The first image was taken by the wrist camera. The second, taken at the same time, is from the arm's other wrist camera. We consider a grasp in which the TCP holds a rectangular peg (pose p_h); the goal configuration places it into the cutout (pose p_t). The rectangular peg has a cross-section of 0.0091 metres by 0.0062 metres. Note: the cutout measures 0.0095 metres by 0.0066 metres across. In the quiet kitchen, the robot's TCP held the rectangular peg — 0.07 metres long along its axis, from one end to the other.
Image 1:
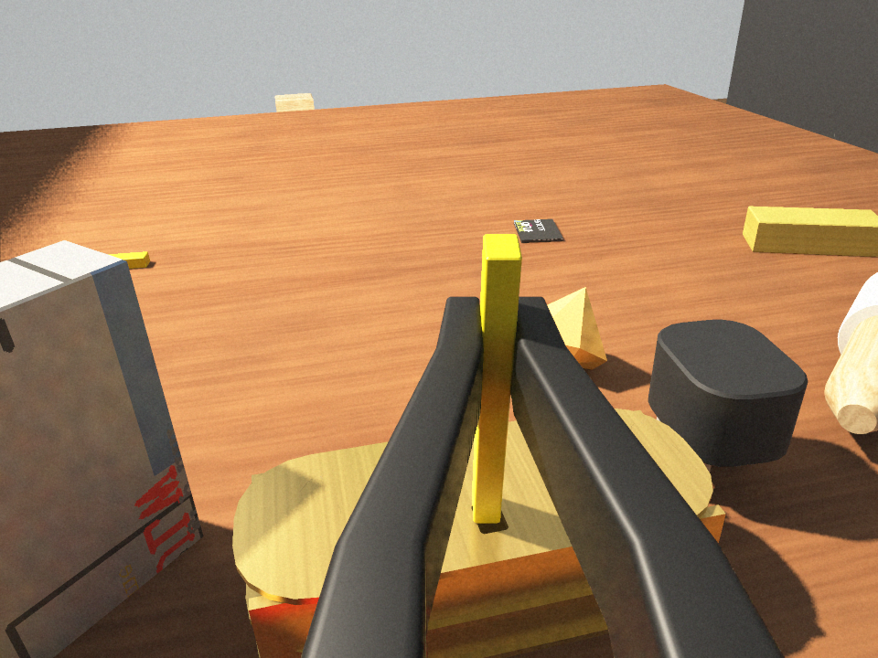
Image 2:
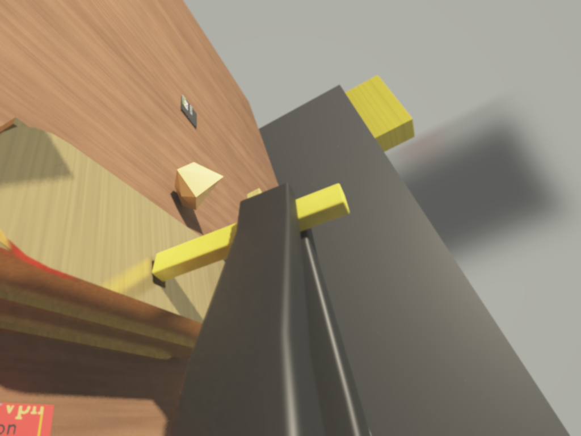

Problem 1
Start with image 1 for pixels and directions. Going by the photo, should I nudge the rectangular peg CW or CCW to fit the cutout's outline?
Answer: Nudge it 13° CCW.
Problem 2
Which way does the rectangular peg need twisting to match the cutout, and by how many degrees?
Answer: Counterclockwise, 13°
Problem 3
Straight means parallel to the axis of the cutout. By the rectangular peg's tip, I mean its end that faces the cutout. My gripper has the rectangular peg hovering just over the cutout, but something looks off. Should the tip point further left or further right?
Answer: Further right.
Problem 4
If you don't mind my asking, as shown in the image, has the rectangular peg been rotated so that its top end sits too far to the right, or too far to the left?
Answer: Its top end sits 2° too far to the right.
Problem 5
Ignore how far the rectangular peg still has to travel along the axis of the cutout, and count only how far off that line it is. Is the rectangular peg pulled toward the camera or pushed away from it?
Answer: pushed
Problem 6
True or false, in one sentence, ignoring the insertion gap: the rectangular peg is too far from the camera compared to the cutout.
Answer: True, it is too far from the camera.
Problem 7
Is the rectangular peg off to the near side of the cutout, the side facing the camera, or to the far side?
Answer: far
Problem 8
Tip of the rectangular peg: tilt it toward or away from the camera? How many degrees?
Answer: Toward, 6°
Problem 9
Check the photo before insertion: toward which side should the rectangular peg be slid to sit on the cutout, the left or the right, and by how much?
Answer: The right, 0.9 mm
